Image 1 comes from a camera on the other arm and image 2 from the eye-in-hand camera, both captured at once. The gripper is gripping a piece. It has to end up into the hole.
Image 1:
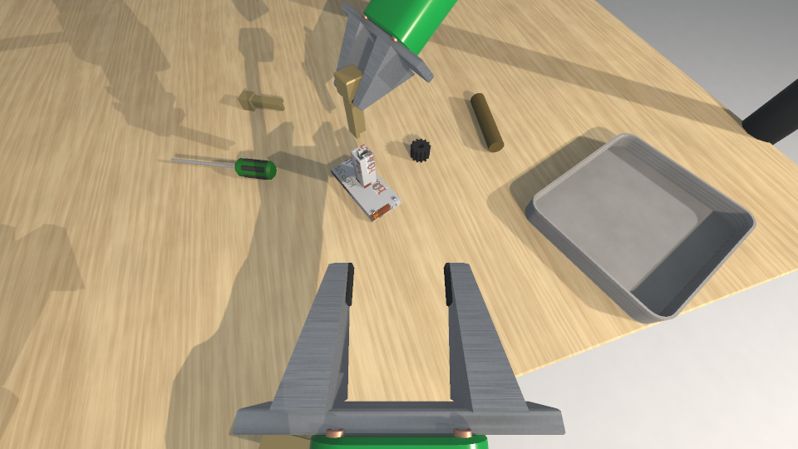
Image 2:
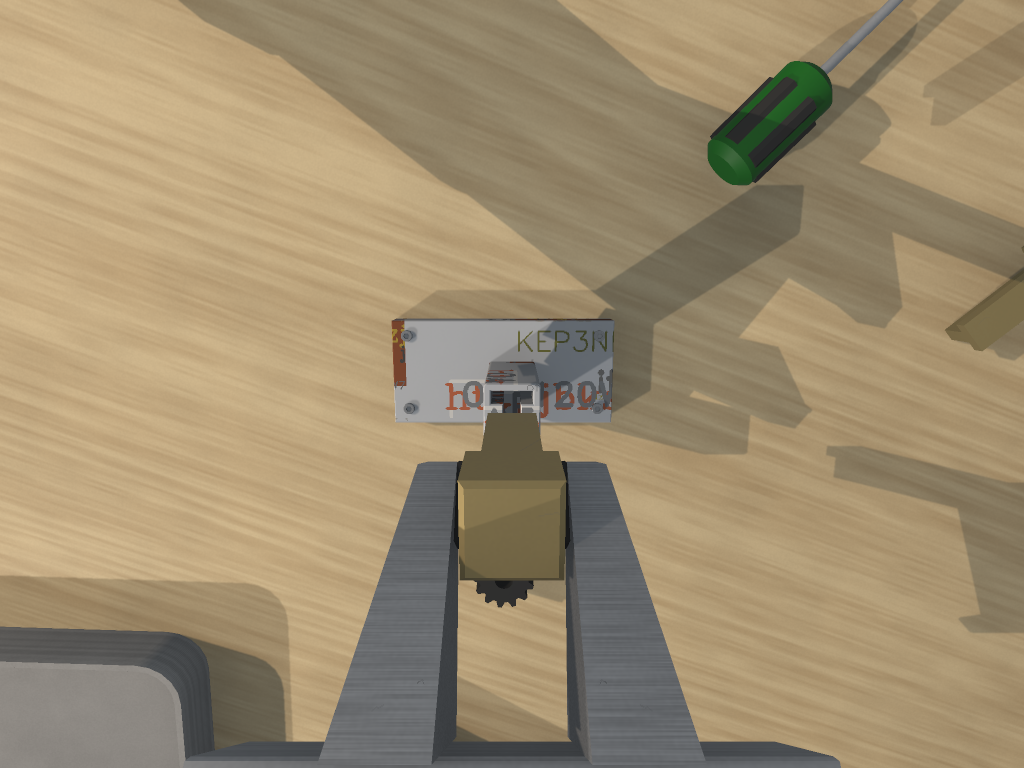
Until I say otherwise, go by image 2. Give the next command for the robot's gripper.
It's lined up and straight, so guide it straight in.
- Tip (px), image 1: [358, 131]
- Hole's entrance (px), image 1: [362, 152]
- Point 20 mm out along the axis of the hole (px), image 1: [359, 137]
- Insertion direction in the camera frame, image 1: [-0.01, 0.47, 0.88]
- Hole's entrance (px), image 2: [511, 411]
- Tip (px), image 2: [512, 436]
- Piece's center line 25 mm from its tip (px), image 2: [512, 469]
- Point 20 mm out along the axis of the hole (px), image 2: [511, 429]
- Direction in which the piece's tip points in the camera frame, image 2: [0.00, -0.19, 0.98]
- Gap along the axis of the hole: 27 mm
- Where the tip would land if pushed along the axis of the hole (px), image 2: [512, 411]
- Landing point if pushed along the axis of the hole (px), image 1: [361, 152]
